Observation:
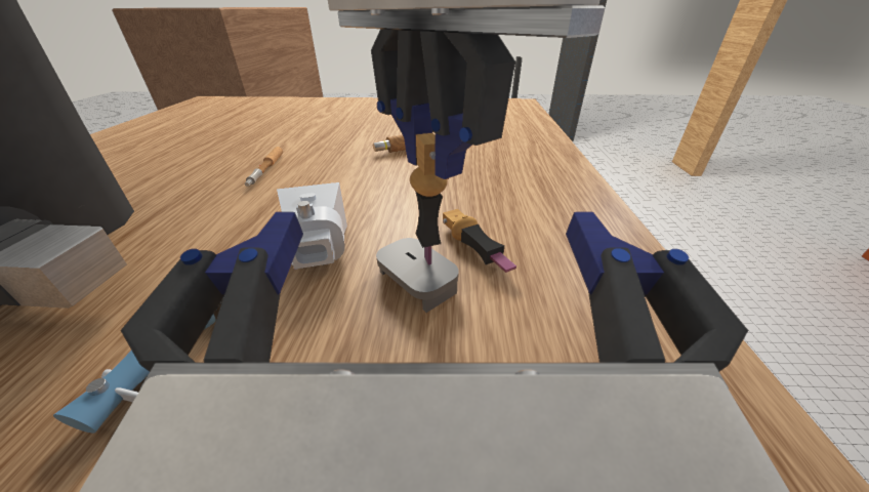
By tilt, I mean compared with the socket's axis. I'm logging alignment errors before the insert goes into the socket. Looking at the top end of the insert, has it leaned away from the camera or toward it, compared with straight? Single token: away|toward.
toward

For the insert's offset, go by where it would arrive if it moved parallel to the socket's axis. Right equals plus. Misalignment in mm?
8.7 mm

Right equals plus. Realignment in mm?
-8.7 mm

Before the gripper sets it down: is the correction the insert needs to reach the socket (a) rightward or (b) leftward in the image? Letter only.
b

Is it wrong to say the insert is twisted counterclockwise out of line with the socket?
Yes

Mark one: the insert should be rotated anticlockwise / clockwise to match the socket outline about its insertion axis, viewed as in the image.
anticlockwise

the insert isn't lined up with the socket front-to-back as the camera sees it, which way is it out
forward, toward the camera

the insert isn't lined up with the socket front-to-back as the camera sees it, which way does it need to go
back, away from the camera

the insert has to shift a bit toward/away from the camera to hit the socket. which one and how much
away, 5.2 mm
